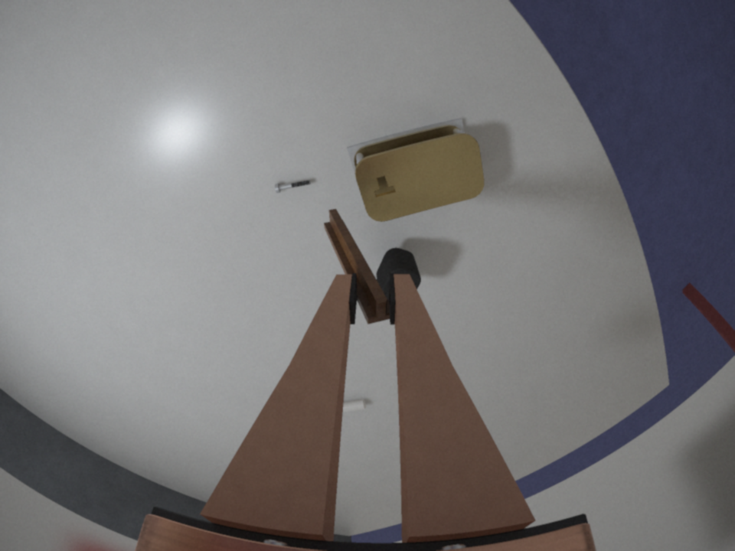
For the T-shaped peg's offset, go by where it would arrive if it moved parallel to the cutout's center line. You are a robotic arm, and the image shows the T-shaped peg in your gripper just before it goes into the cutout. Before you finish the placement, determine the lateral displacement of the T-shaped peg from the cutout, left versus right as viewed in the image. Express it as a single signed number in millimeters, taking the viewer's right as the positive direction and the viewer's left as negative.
-34 mm
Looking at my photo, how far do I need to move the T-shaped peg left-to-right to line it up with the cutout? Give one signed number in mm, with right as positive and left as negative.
+34 mm
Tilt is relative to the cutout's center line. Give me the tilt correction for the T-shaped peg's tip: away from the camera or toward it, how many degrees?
Away from the camera, 4°
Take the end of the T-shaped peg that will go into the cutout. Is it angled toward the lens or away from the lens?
Toward the lens
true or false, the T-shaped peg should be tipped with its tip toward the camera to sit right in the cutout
false
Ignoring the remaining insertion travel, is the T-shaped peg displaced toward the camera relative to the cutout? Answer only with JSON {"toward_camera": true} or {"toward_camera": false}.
{"toward_camera": false}
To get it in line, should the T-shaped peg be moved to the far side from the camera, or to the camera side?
To the camera side, 12 mm.
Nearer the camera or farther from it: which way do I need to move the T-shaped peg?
Nearer the camera.
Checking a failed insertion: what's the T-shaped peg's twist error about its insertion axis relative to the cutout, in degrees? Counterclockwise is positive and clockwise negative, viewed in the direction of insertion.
-15°
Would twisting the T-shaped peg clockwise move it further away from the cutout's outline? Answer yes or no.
Yes
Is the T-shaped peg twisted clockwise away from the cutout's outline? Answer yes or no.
Yes
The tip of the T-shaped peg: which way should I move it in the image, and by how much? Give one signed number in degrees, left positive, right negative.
-15°
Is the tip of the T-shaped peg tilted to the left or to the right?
The tip is tilted to the left.
